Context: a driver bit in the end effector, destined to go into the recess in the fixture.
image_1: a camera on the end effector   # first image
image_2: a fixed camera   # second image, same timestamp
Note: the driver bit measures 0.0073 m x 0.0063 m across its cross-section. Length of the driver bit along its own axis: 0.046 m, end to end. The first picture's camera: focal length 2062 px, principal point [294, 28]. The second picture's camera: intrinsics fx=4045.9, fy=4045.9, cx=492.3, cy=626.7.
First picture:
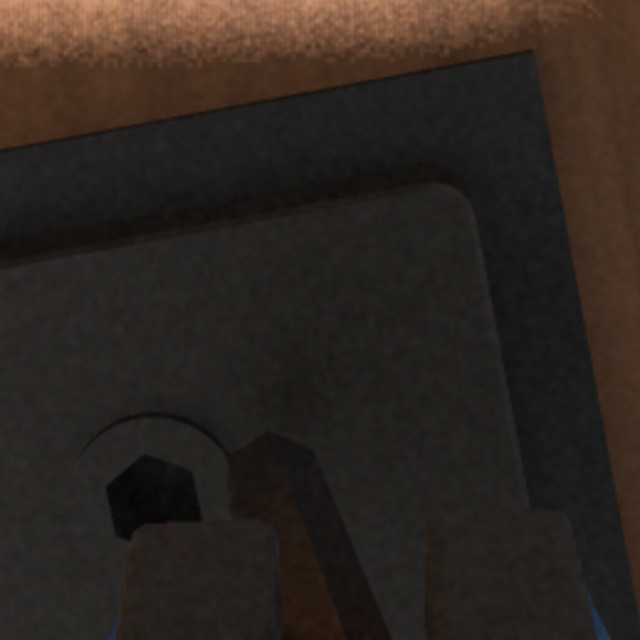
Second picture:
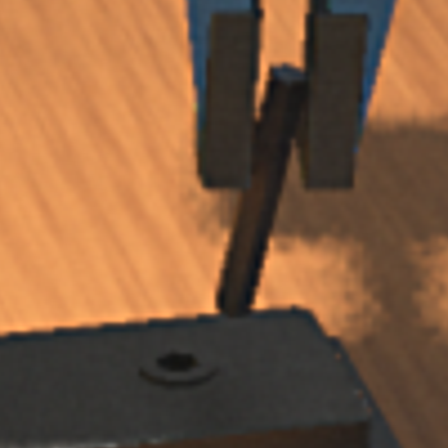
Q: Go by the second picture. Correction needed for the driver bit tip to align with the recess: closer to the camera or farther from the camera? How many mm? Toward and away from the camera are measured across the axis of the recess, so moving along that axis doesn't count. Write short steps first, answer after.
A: The second picture: tip at [232, 308], recess at [177, 362]
The first picture: tip at [270, 475], recess at [153, 503]
Let g be the gap along the axis, d the offset away from the second picture's camera, and s the offset to the right in the second picture
s ≈ 9.2 mm
In the second picture it looks 9.1 mm out along the axis: 0.89 g + 0.45 d = 9.1
In the first picture it looks -4.8 mm out along the axis: 0.32 g - 0.9 d - 0.3 s = -4.8
Solving: g = 7.7 mm, d = 5.0 mm
Answer: 5.0 mm closer
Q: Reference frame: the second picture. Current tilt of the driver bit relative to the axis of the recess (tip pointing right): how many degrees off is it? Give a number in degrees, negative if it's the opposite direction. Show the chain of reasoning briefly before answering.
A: Tip at [232, 308]
30 mm back along its center line: [268, 157]
If it were straight, that would be at [233, 146]
The difference has a component of 35.4 px right
At about 6.03 px/mm, that's 35.4 / 6.03 = 5.9 mm
Its rear end leans asin(5.9 / 30) = 11° that way, so its tip points left
Answer: -11
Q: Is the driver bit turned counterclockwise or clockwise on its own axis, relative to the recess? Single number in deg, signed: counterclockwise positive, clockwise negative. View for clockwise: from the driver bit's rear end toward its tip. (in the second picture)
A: -9
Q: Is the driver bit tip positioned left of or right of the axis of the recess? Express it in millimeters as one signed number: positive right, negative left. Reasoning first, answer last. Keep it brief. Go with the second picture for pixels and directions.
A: Tip at [232, 308], recess at [177, 362]
Gap along the axis ≈ 7.7 mm
Pushed straight in, it lands at [231, 349]
Its miss has a component of 54.3 px right
Scale that way ≈ 5.89 px/mm
Offset = 54.3 / 5.89 = 9.2 mm
Answer: +9.2
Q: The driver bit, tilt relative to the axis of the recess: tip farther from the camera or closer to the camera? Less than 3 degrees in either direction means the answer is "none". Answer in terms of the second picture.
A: Farther
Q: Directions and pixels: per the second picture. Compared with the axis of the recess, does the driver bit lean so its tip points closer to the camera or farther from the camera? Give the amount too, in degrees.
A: 5 degrees farther
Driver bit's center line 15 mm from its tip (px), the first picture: [300, 563]
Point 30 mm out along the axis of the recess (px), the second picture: [177, 201]
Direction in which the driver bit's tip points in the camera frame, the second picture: [-0.24, 0.79, 0.56]
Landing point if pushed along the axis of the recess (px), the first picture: [276, 445]
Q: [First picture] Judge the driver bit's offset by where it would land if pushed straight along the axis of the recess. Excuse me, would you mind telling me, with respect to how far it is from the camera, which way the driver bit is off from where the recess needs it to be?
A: Too near the camera
